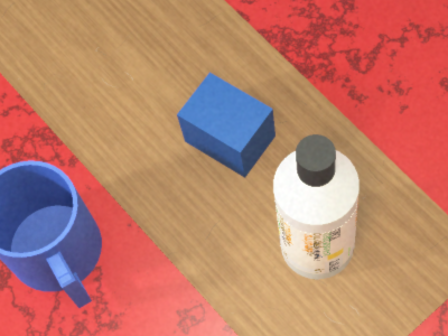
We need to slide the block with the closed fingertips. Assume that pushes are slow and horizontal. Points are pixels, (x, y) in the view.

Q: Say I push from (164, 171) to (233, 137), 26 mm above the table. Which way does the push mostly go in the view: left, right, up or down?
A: right

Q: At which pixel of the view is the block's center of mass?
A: (227, 125)

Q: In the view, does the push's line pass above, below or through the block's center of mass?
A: Below it

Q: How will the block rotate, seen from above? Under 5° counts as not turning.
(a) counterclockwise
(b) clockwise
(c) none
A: a
